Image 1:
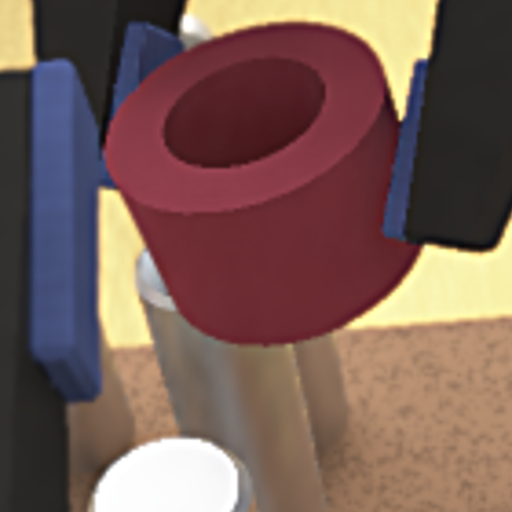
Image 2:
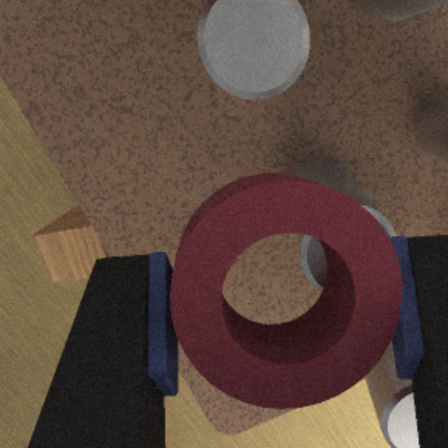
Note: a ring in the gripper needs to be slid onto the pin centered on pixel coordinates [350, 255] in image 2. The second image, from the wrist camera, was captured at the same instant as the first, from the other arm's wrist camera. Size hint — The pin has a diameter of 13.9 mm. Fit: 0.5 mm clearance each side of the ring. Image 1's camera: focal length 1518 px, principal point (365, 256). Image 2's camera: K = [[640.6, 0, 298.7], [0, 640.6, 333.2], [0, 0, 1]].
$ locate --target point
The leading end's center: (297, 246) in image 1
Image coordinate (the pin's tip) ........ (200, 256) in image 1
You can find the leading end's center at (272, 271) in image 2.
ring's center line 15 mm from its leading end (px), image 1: (249, 126)
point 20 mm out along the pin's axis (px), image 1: (157, 89)
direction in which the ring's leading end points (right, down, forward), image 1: [0.25, 0.70, 0.67]
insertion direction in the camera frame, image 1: [0.12, 0.75, 0.65]
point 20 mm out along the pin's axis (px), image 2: (372, 303)
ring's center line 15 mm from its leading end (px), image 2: (287, 297)
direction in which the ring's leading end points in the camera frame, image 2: [-0.15, -0.29, 0.95]
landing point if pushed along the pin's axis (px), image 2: (272, 264)
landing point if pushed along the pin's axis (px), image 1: (302, 271)
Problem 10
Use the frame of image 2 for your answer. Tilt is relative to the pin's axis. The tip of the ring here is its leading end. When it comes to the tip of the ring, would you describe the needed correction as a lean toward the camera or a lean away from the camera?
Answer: Toward
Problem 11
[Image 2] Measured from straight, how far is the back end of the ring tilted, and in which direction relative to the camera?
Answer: 4°, toward the camera
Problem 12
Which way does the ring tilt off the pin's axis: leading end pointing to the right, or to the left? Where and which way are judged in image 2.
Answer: left
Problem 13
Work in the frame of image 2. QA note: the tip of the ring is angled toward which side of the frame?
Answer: Left
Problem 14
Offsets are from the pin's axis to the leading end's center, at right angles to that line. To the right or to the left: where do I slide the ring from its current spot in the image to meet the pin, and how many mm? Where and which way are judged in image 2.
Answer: To the right, 10.8 mm
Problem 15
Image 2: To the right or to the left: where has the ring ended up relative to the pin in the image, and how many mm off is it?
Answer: To the left, 10.8 mm
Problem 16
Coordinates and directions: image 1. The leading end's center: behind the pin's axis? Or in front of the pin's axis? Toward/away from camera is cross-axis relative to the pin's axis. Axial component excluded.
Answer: in front
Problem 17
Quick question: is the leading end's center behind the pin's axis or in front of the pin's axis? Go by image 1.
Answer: in front
